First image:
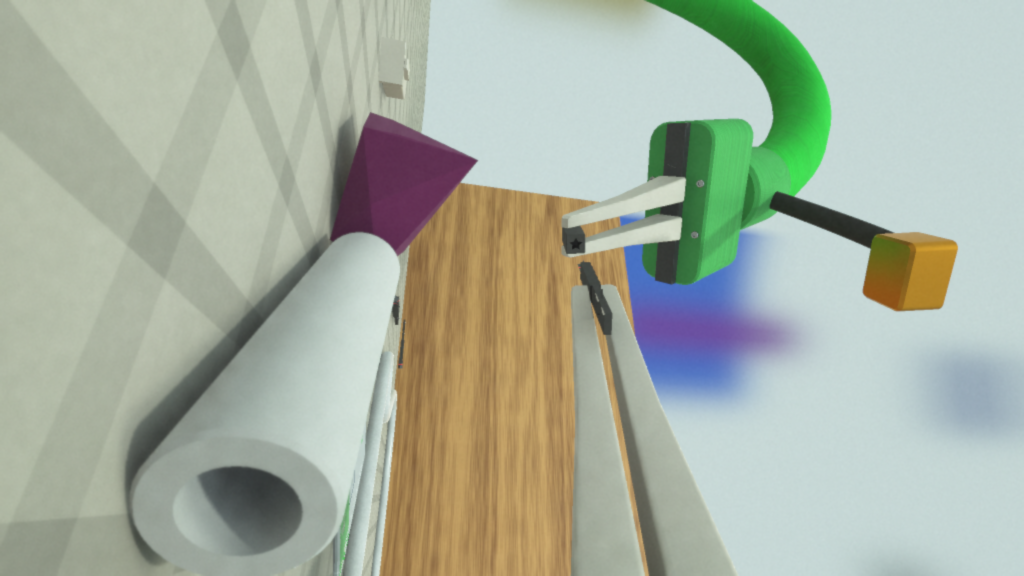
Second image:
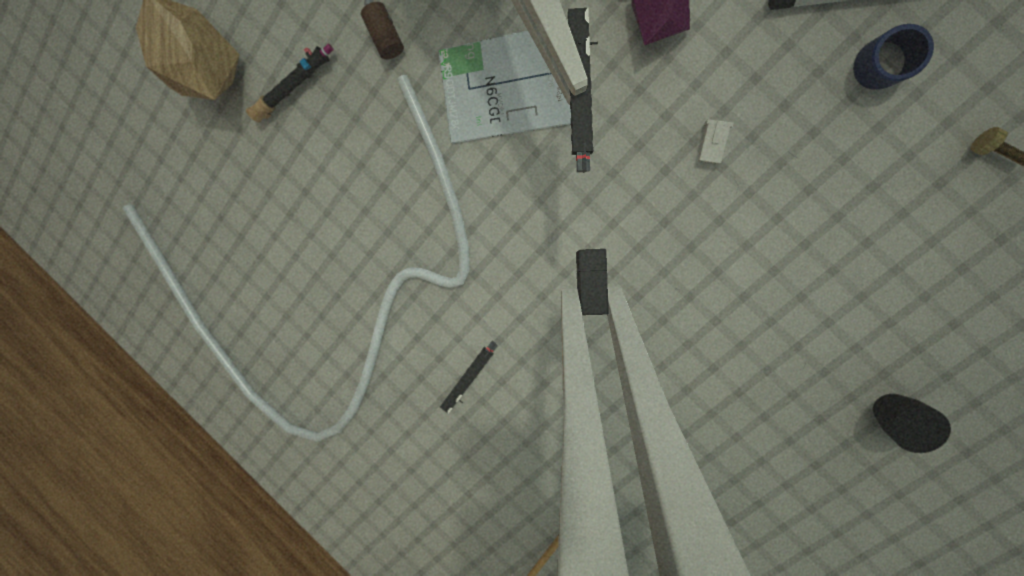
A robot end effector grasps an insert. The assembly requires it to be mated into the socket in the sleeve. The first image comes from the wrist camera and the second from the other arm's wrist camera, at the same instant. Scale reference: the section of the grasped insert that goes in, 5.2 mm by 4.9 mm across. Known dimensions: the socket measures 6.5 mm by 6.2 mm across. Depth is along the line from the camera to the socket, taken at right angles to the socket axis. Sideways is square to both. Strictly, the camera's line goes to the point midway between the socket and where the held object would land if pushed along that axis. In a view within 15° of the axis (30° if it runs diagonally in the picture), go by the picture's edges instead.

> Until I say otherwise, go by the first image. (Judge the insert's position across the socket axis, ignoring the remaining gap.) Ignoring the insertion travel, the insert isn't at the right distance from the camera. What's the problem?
It's too far from the camera.
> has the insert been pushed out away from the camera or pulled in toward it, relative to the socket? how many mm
pushed out away from the camera, 2 mm
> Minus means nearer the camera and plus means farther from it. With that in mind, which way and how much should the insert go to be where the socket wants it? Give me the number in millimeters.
-2 mm
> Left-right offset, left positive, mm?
1 mm
